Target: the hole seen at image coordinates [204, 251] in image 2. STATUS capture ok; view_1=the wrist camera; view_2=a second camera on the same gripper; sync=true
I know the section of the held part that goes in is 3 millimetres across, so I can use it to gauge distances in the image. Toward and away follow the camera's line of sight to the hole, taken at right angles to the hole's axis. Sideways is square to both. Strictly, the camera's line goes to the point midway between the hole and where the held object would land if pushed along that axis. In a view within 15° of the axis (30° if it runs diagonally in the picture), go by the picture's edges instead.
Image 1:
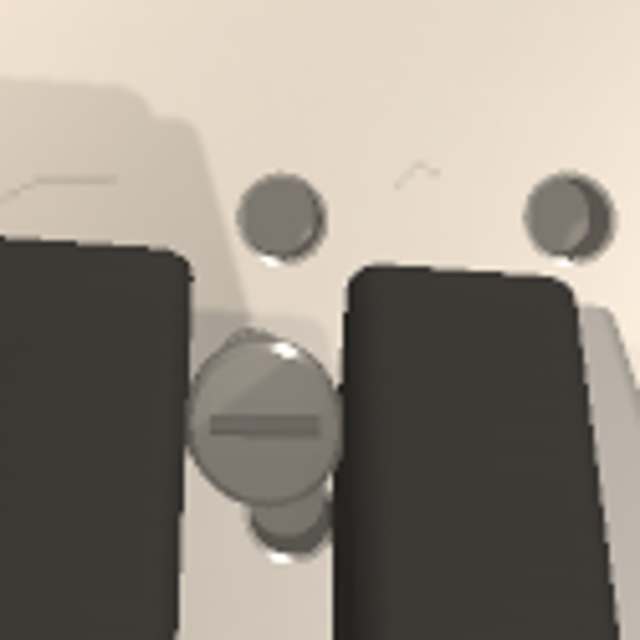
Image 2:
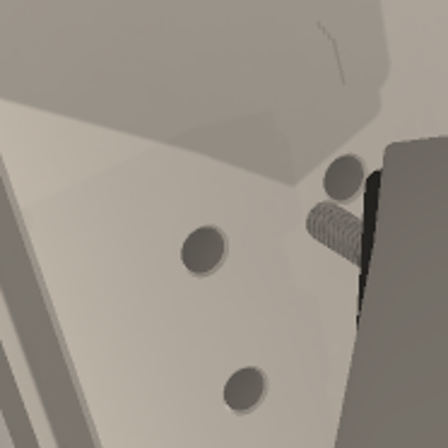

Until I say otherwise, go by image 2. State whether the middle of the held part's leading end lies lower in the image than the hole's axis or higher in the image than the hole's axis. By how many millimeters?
Higher, 6.5 mm

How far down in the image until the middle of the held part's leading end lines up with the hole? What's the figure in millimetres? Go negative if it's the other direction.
6.5

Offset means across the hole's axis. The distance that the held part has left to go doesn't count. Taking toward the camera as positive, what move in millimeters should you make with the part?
2.9 mm

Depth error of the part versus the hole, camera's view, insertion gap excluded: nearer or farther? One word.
farther

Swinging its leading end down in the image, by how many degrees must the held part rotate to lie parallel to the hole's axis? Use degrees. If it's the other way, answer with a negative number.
1

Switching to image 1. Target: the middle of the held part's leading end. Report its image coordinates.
(253, 361)

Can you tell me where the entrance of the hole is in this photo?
(290, 515)

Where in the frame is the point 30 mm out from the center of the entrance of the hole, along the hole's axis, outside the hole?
(318, 614)

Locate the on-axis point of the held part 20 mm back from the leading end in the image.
(262, 412)

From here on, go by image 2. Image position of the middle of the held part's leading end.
(322, 219)

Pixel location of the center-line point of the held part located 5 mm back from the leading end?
(358, 242)

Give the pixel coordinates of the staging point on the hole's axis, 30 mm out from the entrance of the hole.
(436, 406)

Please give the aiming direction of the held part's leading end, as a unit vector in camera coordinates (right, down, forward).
[-0.52, -0.37, 0.77]

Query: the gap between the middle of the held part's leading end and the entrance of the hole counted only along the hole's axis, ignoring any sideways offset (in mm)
6.2 mm

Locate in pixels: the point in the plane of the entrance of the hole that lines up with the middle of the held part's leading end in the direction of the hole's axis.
(278, 193)

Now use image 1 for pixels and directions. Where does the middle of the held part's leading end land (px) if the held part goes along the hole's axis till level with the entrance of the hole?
(250, 352)
